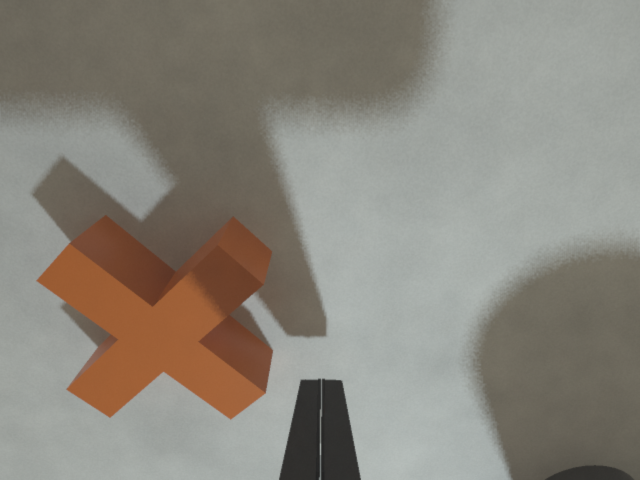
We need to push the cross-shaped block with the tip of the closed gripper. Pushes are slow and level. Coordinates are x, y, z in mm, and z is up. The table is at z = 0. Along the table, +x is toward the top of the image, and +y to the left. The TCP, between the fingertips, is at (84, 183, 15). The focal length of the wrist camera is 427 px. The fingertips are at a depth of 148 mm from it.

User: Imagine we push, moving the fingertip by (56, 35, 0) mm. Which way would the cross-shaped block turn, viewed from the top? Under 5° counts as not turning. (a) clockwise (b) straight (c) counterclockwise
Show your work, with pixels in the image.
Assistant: The push goes from (321, 385) to (203, 239).
In the image, it goes mostly up.
The center of mass is at (169, 320). Projected to the push's height, it's at (165, 327).
The push's line passes right of the center of mass.
Pushing up, right of the center of mass, turns it counterclockwise.
Answer: c

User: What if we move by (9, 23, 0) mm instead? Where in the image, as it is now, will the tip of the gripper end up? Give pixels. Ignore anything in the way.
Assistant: (253, 364)

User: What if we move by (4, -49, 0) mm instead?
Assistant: (463, 378)

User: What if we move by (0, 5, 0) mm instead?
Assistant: (306, 385)

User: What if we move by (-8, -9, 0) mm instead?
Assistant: (346, 402)

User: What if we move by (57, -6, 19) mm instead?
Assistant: (346, 266)
